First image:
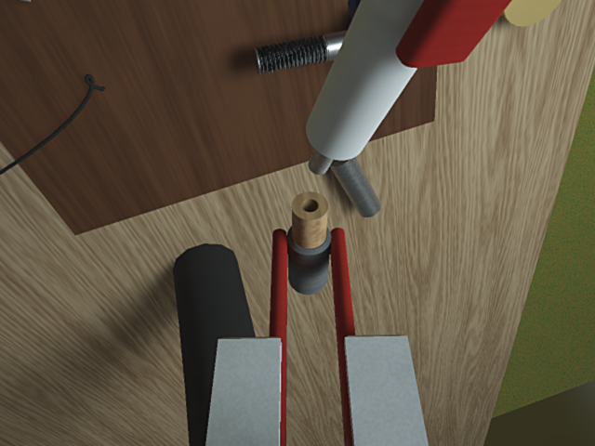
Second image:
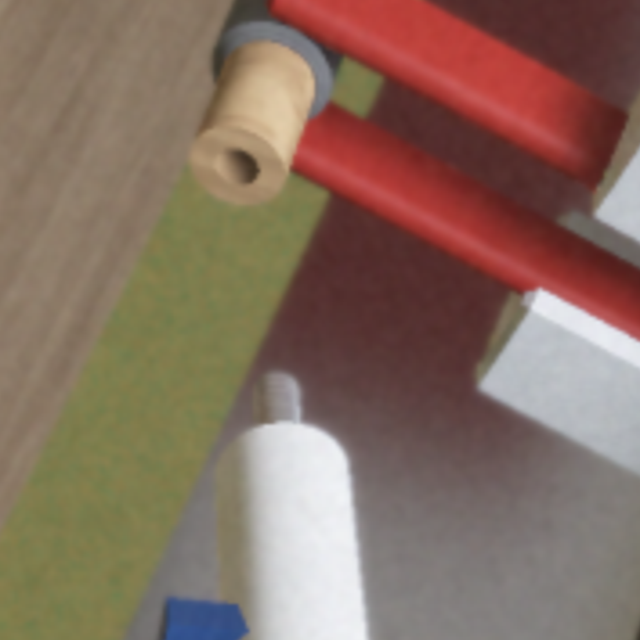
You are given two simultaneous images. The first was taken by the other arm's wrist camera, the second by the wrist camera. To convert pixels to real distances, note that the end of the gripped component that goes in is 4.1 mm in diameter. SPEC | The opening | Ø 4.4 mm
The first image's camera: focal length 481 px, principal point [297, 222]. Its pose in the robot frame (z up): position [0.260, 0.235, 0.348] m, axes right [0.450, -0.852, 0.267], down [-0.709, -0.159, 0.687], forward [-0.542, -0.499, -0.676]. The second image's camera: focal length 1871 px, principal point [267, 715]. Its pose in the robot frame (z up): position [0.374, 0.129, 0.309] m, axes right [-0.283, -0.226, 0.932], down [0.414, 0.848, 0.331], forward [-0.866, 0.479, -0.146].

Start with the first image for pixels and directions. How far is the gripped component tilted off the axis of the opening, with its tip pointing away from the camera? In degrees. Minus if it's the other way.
12

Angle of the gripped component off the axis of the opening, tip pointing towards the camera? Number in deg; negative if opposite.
-12

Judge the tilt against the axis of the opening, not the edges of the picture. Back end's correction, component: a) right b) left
b

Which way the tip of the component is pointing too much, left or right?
It points too much to the left.

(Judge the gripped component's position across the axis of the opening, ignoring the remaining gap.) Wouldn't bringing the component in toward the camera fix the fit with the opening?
No
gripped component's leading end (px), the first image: [317, 166]
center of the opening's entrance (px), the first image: [309, 205]
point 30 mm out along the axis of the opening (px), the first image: [312, 114]
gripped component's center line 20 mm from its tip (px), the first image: [351, 105]
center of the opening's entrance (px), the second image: [237, 166]
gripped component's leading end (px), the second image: [274, 389]
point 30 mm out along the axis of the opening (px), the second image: [153, 393]
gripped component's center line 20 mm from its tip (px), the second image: [285, 539]
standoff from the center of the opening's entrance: 24.9 mm
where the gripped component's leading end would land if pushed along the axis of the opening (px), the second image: [335, 202]
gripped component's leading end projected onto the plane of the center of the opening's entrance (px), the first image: [314, 237]
